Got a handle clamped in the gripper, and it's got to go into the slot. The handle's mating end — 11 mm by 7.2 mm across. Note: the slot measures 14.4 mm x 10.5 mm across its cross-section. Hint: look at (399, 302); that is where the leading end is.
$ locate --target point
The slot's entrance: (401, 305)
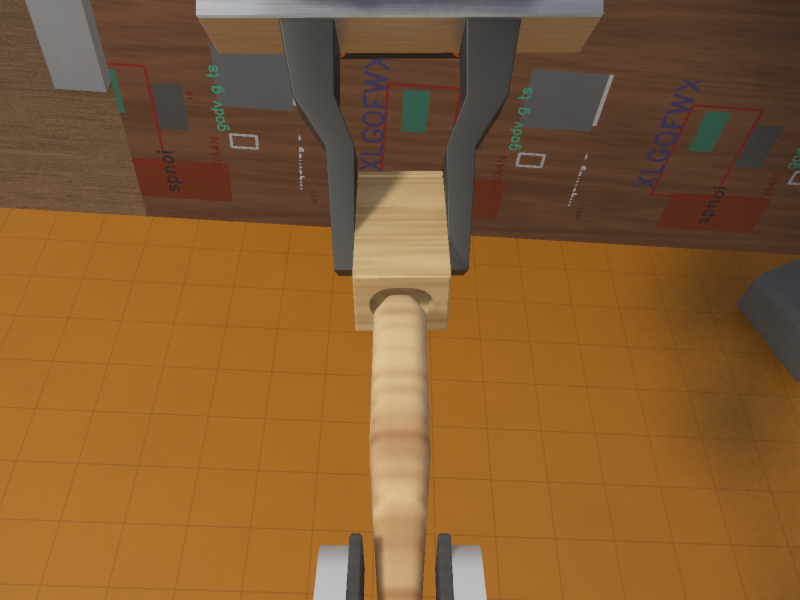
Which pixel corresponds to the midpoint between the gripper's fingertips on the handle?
(400, 550)
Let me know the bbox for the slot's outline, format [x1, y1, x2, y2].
[369, 288, 433, 321]
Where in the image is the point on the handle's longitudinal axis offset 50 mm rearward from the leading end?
(399, 518)
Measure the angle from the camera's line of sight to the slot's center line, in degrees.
46 deg
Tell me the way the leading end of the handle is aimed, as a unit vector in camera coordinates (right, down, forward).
[0.00, -0.72, 0.69]
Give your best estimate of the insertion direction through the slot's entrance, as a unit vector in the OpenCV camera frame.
[-0.01, -0.71, 0.71]
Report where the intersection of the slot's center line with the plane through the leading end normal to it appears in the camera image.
(401, 315)
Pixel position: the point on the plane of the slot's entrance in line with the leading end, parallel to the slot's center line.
(399, 291)
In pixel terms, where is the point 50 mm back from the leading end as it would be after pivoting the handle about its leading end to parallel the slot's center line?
(402, 516)
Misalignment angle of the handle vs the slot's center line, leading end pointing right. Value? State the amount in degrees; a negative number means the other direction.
0
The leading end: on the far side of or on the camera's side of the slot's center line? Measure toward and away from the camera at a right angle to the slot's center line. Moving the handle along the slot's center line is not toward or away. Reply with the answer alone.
Camera's side
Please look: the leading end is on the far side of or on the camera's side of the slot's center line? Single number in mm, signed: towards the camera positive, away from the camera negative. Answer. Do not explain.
4.3
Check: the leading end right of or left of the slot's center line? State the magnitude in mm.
Left, 0.4 mm
